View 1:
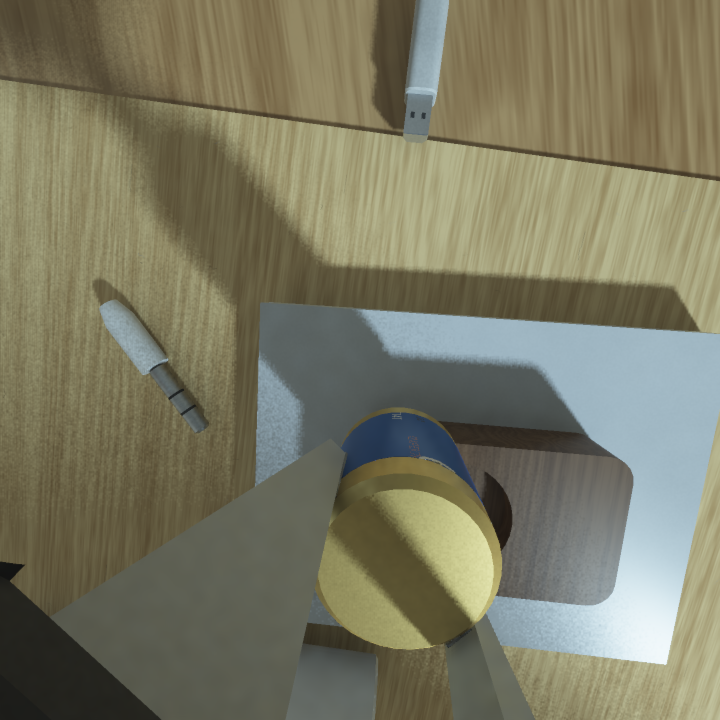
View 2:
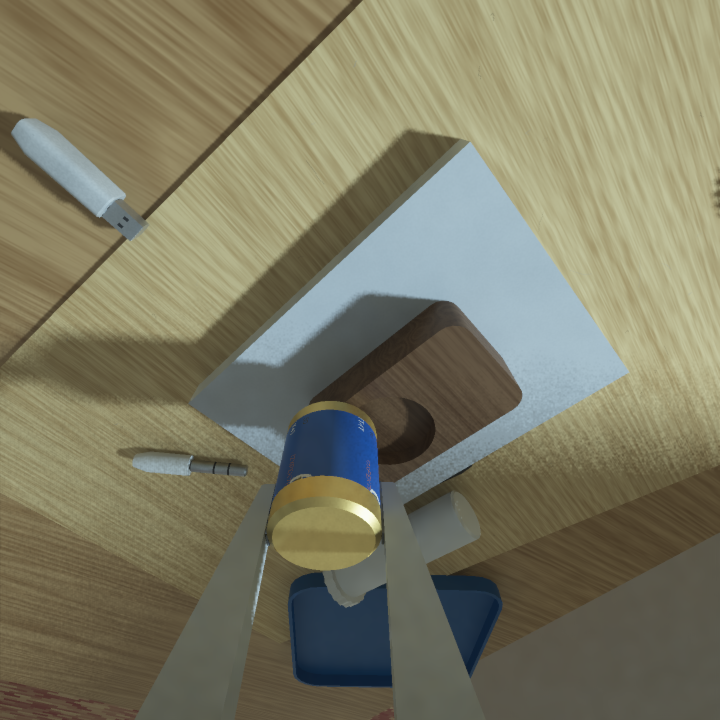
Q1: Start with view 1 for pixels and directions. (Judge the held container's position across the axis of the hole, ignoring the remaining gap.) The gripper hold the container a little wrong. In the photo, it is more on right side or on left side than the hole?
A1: Left side
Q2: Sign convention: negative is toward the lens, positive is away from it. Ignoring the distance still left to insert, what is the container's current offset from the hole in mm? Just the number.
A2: -20.1
